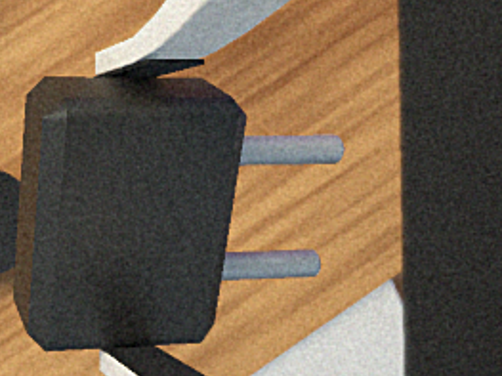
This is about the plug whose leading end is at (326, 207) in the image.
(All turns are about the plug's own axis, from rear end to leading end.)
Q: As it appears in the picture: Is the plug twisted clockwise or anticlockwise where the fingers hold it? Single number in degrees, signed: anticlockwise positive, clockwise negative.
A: -20

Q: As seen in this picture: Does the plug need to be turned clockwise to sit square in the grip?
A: No

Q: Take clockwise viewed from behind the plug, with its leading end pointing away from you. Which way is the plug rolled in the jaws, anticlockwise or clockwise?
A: Clockwise

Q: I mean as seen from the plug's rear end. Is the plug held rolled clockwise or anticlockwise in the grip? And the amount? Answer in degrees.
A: Clockwise, 20°
